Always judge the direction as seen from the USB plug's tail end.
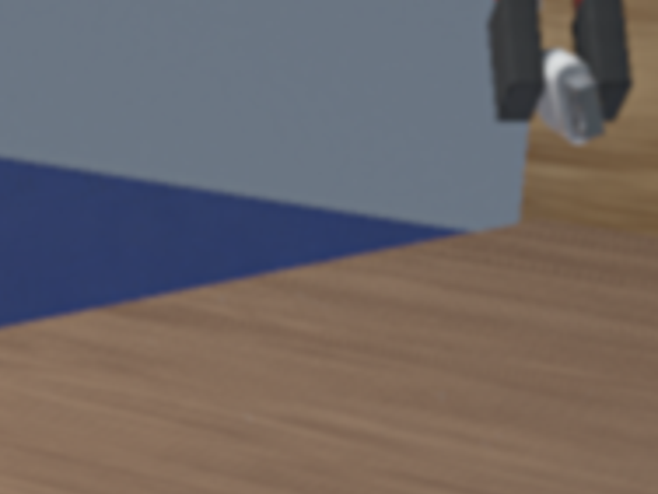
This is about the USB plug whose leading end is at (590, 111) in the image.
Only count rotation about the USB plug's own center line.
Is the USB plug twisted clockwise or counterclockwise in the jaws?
Clockwise
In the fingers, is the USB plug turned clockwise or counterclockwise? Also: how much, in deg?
Clockwise, 18°
